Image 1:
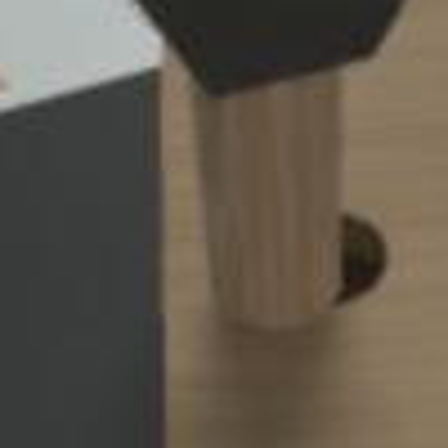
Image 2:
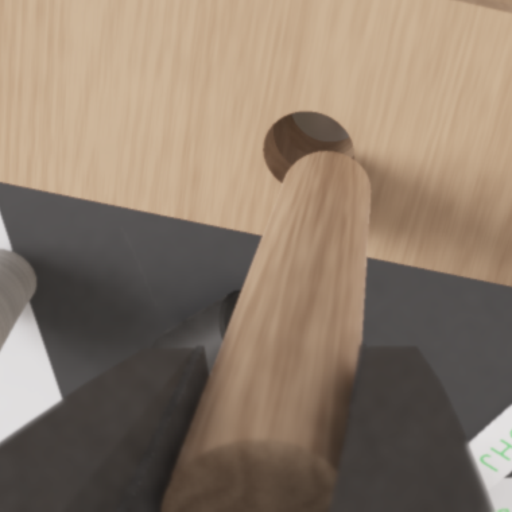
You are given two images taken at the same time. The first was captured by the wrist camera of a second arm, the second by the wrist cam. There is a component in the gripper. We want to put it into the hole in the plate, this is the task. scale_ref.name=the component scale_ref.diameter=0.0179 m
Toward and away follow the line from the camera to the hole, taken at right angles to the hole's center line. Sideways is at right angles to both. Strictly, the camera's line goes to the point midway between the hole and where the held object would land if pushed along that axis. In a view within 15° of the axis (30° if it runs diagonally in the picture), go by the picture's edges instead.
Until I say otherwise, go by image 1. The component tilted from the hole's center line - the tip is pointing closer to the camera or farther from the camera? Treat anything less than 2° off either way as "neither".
farther
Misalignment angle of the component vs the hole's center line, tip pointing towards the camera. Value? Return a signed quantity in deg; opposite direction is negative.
-4
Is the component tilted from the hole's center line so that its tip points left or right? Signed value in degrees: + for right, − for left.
-4
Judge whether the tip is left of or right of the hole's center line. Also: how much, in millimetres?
left, 6.7 mm
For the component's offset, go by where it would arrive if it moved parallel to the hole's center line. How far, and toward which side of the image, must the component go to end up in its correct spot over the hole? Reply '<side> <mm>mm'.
right 6.7mm
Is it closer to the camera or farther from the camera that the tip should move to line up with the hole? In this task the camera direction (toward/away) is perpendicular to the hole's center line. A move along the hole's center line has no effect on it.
farther
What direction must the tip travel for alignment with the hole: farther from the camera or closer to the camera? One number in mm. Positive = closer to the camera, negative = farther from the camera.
-5.1
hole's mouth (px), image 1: [321, 258]
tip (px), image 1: [275, 277]
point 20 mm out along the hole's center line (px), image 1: [307, 144]
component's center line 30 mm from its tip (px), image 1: [267, 107]
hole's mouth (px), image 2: [308, 152]
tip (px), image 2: [326, 191]
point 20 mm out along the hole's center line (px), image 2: [283, 212]
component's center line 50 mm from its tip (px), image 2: [278, 415]
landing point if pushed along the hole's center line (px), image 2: [328, 185]
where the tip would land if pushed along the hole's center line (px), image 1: [277, 290]
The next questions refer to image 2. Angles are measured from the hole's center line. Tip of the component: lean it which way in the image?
Right
